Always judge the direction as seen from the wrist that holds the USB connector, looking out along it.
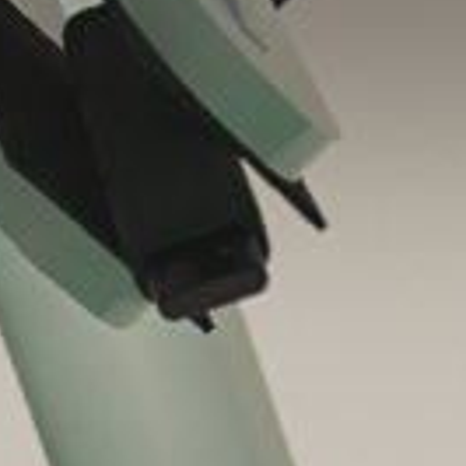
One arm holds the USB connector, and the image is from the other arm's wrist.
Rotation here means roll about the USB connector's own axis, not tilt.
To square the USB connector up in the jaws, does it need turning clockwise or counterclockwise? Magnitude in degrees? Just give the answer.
Clockwise, 26 degrees
